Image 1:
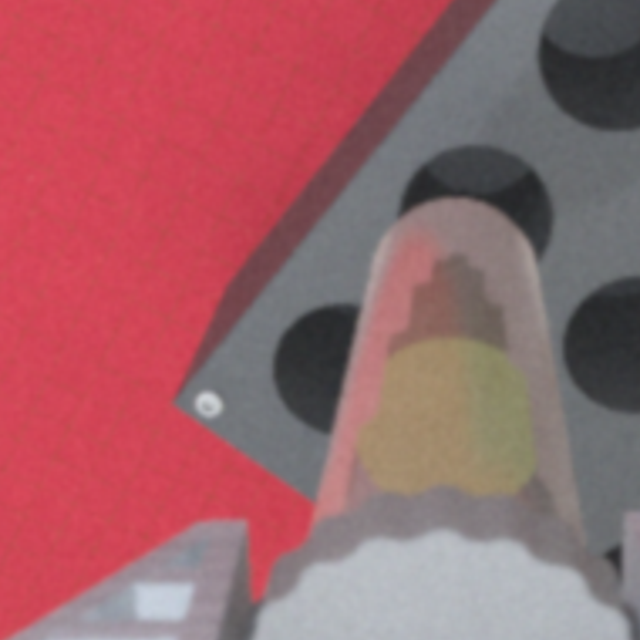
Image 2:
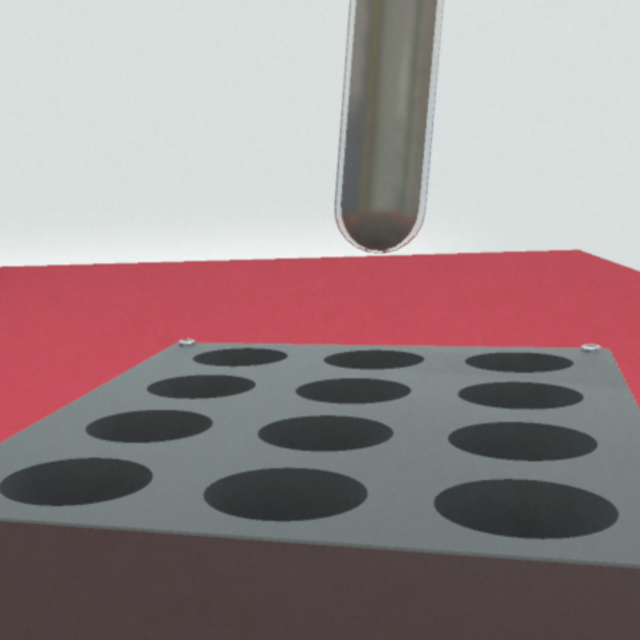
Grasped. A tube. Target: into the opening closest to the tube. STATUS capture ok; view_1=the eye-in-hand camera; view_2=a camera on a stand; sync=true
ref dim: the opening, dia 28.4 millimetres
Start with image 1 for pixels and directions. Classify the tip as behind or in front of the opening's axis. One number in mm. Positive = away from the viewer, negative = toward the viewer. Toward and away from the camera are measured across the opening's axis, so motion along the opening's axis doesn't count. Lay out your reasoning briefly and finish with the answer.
Image 1: tip at (454, 261), opening at (475, 220)
Image 2: tip at (375, 253), opening at (373, 359)
Let g be the gap along the axis, d the offset away from image 1's camera, and s the offset to the right in image 1
s ≈ -3.2 mm
In image 1 it looks 6.7 mm out along the axis: 0.32 g + 0.95 d + 0.02 s = 6.7
In image 2 it looks 30.2 mm out along the axis: 0.98 g - 0.09 d - 0.17 s = 30.2
Solving: g = 30.0 mm, d = -3.0 mm
Final answer: -3.0
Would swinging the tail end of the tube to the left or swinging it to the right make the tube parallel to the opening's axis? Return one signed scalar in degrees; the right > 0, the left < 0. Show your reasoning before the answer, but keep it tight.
Tip at (454, 261)
50 mm back along its center line: (451, 359)
If it were straight, that would be at (445, 393)
The difference has a component of 4.9 px to the right
At about 7.66 px/mm, that's 4.9 / 7.66 = 0.6 mm
Its tail end leans asin(0.6 / 50) = 1° that way, so its tip points to the left
Final answer: -1
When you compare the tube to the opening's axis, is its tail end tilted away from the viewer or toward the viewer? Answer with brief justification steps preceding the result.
If it were straight, the tube would be seen about 20° from end-on
It's seen about 15° from end-on
Its tail end leans 20 - 15 = 5° toward the viewer, so its tip points away from the viewer
Final answer: Toward
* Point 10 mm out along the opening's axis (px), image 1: (474, 238)
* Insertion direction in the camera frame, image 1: [0.06, -0.42, 0.91]
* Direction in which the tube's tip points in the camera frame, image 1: [0.04, -0.33, 0.94]
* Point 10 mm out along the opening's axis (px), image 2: (373, 324)
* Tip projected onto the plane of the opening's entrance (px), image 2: (377, 356)
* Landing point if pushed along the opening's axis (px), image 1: (458, 204)
